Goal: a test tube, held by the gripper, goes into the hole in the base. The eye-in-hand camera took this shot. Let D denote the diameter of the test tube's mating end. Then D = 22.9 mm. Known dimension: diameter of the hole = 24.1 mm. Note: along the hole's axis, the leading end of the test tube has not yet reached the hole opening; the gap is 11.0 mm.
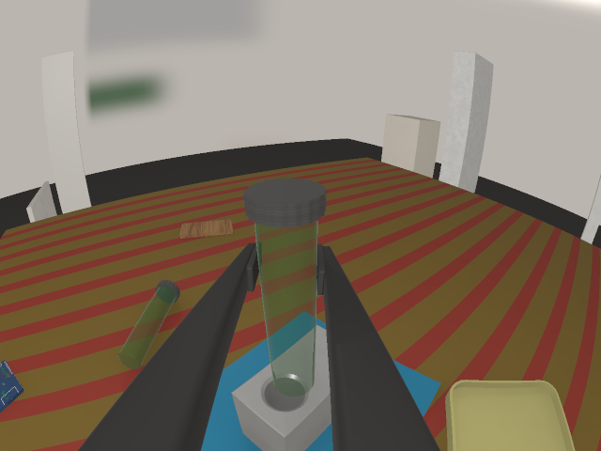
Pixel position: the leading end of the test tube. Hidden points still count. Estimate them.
[293, 380]
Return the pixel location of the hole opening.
[284, 391]
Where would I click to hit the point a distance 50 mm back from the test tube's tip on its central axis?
[290, 317]
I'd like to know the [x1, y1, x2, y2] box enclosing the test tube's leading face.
[275, 366, 312, 395]
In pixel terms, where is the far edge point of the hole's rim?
[285, 375]
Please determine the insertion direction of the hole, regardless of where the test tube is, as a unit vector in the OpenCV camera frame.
[-0.03, 0.90, 0.43]
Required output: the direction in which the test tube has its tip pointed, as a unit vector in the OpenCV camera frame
[0.02, 0.90, 0.43]
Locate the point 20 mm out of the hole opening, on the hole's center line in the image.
[284, 372]
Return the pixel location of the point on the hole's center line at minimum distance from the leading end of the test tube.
[284, 381]
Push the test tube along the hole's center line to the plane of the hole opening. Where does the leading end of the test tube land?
[293, 390]
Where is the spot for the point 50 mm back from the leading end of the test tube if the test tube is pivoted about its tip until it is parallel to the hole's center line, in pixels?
[295, 318]
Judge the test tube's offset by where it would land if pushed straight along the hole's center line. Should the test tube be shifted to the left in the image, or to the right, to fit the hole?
It should be shifted to the left.
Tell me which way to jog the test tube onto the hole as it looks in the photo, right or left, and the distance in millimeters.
Left, 5.1 millimeters
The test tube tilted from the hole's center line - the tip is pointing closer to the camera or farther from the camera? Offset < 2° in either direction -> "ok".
ok
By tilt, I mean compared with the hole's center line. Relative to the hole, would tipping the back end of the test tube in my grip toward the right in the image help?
Yes
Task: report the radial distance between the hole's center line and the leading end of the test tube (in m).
0.0052 m
